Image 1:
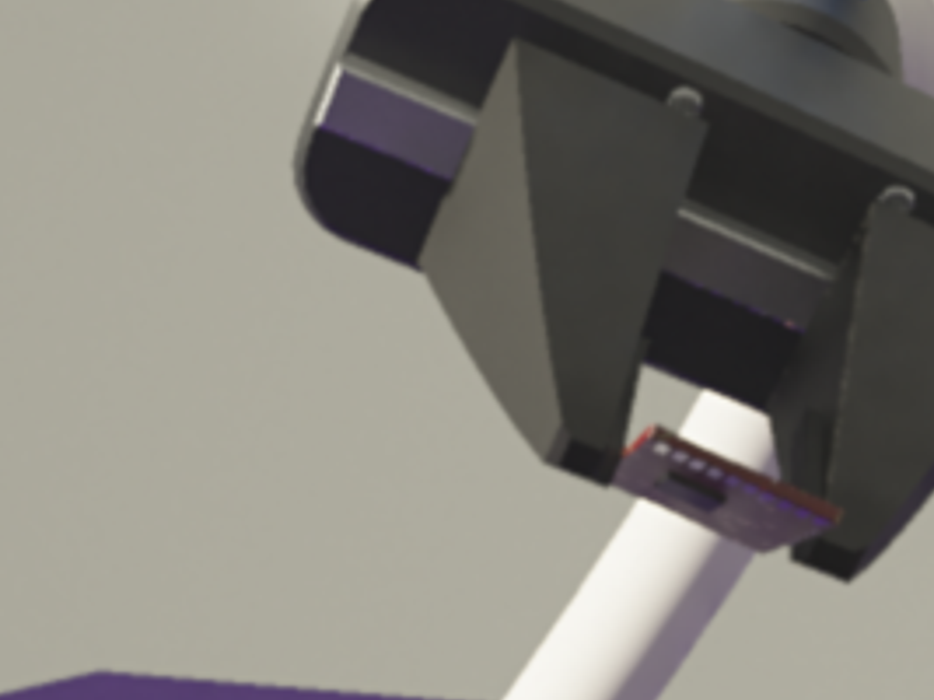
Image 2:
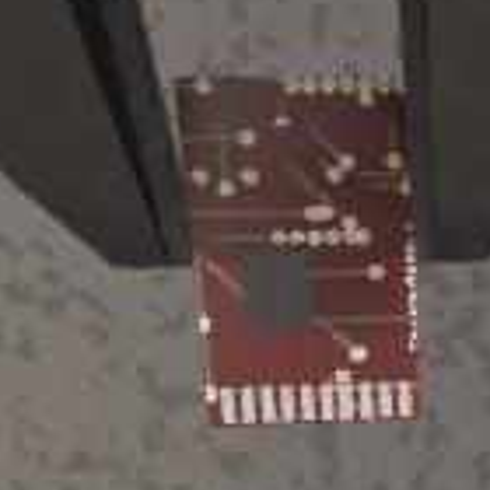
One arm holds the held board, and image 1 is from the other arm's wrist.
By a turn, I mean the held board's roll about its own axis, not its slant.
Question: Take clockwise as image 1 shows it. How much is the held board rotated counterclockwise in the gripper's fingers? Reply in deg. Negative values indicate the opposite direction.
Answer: -3

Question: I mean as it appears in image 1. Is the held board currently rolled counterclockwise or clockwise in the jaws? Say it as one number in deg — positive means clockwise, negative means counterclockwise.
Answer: 3

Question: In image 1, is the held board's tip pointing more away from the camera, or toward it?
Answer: toward
